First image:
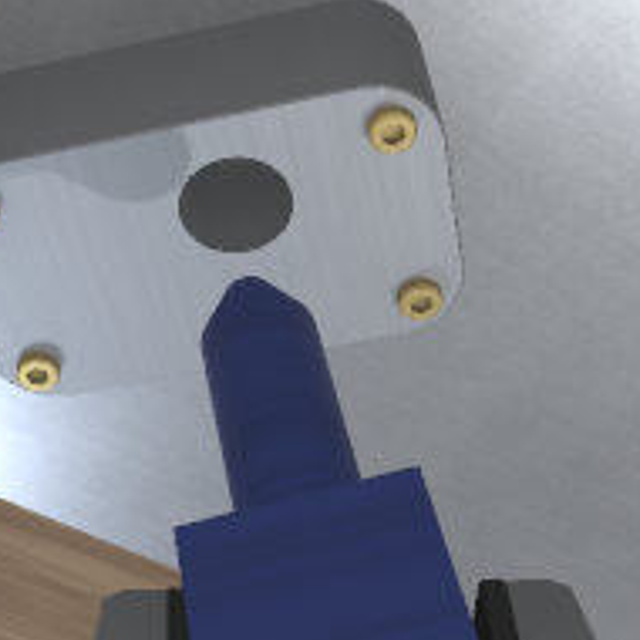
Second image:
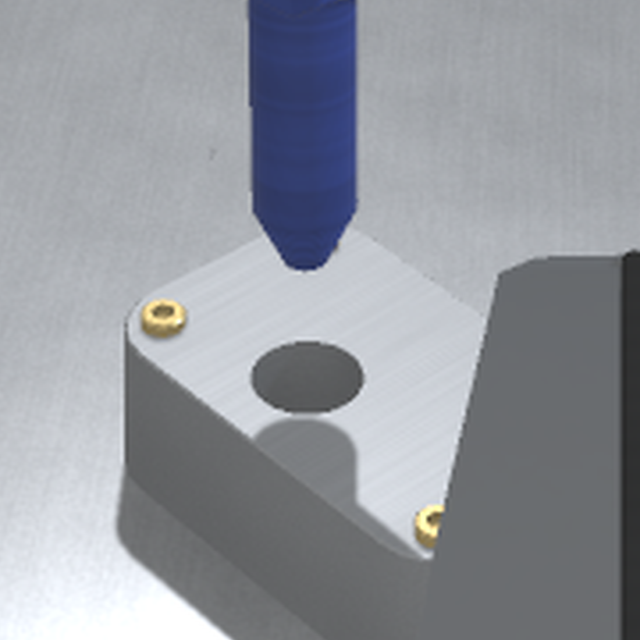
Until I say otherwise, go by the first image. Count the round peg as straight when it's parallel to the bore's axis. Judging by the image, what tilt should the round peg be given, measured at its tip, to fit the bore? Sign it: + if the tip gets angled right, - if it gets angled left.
6°

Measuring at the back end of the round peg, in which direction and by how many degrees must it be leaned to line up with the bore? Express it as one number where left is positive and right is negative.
+6°

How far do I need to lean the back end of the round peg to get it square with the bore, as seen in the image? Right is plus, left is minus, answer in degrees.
-6°

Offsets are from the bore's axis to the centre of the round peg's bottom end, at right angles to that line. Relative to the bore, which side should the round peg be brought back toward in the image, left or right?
Left
